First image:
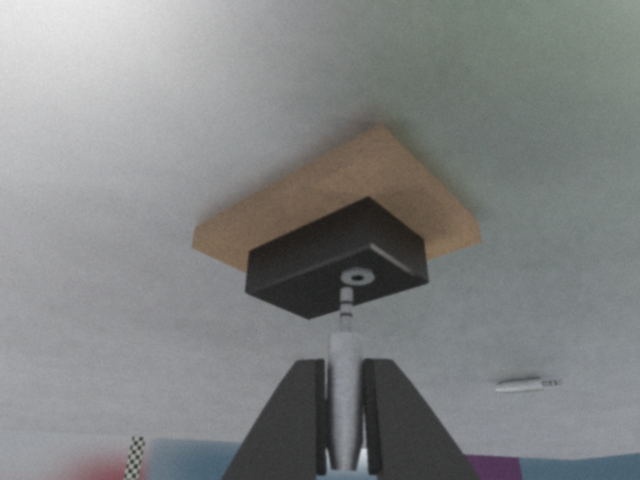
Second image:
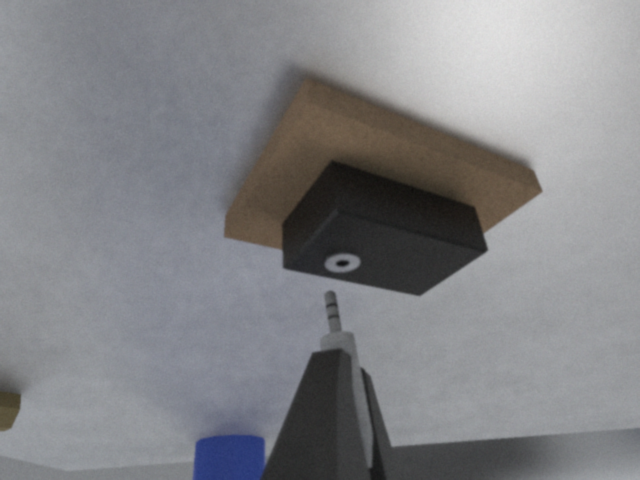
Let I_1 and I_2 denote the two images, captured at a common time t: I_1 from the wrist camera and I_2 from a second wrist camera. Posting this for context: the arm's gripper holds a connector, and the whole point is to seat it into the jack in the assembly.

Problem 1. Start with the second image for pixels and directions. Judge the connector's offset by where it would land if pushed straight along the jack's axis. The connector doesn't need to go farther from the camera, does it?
No, it doesn't.
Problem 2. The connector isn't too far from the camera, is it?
Yes, it is.
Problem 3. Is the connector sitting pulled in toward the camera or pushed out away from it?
Pushed out away from the camera, 5 mm.
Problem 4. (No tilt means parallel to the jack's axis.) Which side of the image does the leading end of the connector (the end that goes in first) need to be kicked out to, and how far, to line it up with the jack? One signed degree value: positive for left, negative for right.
-4°
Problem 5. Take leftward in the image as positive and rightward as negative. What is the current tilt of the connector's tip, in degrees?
4°
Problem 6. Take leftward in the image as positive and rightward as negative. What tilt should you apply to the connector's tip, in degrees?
-4°
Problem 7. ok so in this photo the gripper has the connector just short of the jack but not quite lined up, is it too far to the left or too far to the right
too far to the left
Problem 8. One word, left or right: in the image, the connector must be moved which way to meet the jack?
right
